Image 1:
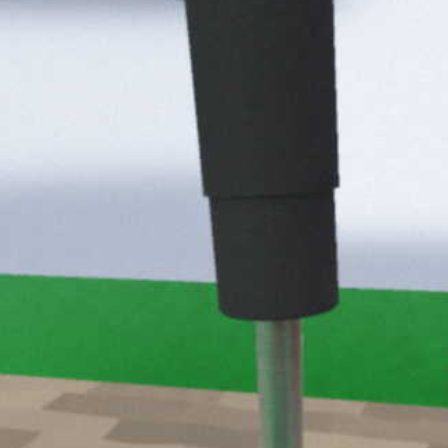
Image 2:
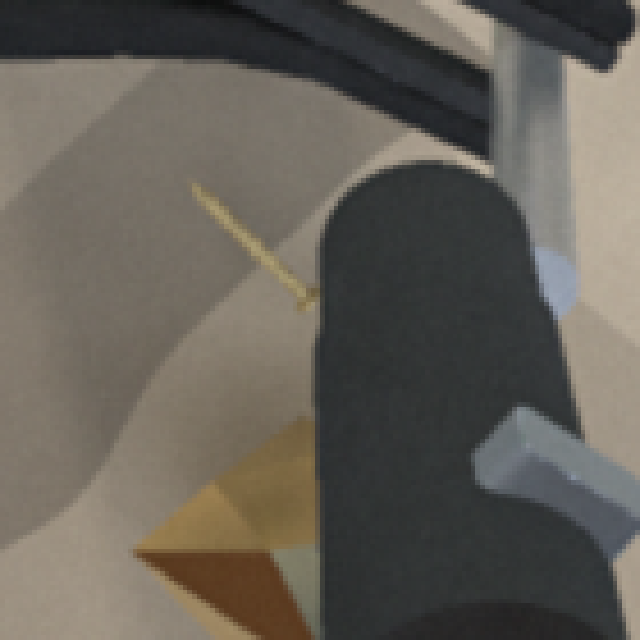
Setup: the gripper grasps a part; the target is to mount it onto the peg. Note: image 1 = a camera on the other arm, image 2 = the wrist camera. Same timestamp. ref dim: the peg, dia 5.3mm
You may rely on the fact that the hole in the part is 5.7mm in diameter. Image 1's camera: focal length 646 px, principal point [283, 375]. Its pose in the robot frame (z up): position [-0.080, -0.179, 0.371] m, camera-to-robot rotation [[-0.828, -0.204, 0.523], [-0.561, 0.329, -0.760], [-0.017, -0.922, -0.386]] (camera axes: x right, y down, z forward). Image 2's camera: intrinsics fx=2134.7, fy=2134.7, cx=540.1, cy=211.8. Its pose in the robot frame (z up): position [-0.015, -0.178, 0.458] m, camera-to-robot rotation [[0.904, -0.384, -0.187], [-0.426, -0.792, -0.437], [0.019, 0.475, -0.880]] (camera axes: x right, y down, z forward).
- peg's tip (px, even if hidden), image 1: [278, 306]
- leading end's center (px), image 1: [279, 307]
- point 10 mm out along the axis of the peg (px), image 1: [276, 216]
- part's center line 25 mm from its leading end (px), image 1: [261, 30]
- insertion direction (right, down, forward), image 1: [0.02, 0.92, 0.39]
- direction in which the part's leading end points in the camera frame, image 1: [0.06, 0.95, 0.31]
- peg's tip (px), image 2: [534, 286]
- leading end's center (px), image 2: [424, 252]
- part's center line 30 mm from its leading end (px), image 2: [466, 582]
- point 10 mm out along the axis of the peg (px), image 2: [536, 379]
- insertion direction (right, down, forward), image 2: [-0.02, -0.47, 0.88]
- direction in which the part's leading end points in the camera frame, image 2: [-0.11, -0.47, 0.87]
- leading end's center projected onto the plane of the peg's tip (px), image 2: [425, 234]
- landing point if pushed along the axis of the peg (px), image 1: [279, 327]
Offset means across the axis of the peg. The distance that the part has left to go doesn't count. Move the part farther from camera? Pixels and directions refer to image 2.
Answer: Yes
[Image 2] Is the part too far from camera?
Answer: No
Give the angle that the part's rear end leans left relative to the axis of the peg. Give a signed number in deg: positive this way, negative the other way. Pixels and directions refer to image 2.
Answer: -5.4
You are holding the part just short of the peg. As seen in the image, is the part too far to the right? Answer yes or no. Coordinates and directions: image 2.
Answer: No
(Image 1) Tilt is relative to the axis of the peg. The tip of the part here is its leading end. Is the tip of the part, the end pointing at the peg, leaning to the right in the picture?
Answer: Yes
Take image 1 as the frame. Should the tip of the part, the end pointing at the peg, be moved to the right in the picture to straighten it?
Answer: No
